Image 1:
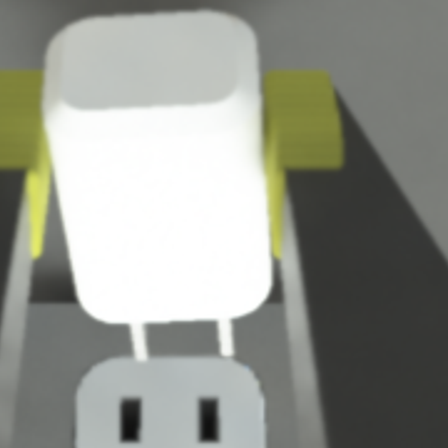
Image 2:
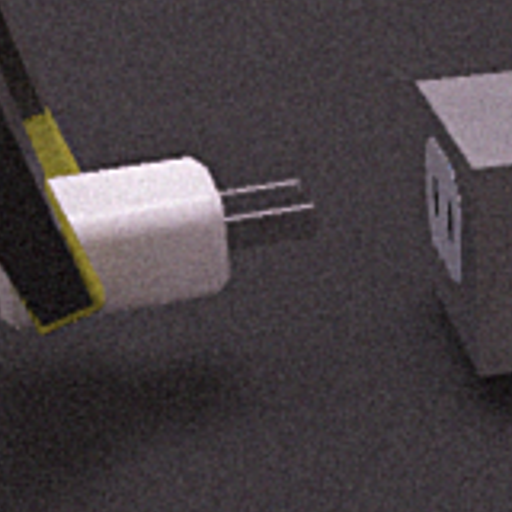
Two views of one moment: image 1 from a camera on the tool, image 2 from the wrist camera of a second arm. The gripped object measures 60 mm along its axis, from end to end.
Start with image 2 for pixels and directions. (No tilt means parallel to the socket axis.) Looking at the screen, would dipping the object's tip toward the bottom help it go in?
Yes
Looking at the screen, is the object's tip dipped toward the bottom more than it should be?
No
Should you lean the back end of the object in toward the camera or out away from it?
away
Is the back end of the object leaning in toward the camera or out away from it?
toward
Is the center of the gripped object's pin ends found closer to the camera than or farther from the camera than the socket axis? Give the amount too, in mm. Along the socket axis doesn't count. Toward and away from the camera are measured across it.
0.8 mm farther
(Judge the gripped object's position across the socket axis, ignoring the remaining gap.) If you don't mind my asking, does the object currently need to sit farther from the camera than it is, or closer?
closer
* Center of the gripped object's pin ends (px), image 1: [184, 341]
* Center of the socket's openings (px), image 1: [169, 419]
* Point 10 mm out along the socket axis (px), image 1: [169, 385]
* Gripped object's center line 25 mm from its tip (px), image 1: [171, 236]
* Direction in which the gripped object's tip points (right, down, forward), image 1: [0.08, 0.73, 0.68]
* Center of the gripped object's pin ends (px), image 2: [308, 207]
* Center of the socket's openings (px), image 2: [443, 208]
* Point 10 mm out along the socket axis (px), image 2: [393, 215]
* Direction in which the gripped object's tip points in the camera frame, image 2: [0.95, -0.13, 0.28]
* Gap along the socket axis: 26.3 mm
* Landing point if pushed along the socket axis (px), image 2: [440, 191]
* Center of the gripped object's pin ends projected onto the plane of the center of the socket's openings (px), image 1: [183, 435]
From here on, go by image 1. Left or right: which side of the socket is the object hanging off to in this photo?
right
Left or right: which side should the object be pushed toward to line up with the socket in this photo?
left
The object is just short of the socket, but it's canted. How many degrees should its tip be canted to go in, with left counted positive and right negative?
+5°
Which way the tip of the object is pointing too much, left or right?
It points too much to the right.
